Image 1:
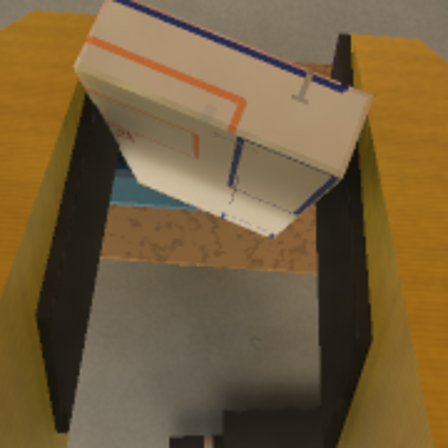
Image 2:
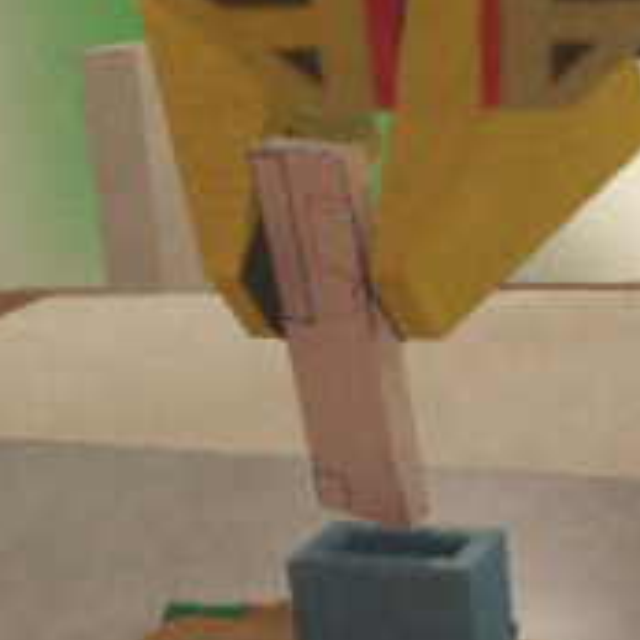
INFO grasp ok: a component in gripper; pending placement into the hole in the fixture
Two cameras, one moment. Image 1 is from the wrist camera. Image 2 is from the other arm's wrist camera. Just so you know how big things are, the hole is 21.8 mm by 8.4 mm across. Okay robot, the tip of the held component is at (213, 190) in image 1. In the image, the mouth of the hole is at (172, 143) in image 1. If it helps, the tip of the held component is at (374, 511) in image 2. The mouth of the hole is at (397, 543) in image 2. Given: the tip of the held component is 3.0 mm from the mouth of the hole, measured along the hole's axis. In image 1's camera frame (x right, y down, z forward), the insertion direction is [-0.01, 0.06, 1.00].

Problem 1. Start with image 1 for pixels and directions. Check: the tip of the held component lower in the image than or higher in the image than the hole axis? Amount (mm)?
6 mm lower

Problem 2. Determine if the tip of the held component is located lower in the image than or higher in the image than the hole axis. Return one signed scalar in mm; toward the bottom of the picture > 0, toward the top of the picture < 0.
6

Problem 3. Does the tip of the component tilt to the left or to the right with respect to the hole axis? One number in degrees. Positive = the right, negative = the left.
-1

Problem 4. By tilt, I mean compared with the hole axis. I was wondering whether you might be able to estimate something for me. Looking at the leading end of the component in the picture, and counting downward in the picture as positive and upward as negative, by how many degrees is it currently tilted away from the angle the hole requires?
+11°

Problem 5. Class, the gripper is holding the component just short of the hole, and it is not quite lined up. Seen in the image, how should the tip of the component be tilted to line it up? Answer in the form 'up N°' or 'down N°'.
up 11°

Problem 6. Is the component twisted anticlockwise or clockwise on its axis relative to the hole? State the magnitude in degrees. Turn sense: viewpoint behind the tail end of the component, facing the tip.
18° clockwise

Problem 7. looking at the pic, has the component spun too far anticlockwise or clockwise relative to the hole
clockwise

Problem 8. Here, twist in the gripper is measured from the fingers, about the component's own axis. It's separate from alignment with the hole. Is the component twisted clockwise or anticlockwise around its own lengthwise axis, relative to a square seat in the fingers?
clockwise
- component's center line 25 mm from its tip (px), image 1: (216, 164)
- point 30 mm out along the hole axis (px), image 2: (380, 365)
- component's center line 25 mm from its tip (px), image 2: (349, 377)
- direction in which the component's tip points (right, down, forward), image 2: [0.14, 0.91, 0.40]
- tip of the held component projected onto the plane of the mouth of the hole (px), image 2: (376, 528)
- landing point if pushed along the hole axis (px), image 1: (214, 189)

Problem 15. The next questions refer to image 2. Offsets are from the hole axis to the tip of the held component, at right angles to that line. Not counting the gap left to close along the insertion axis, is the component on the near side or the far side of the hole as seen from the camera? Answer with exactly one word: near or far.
far

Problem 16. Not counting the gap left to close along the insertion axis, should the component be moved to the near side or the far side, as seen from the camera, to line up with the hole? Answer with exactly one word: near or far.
near
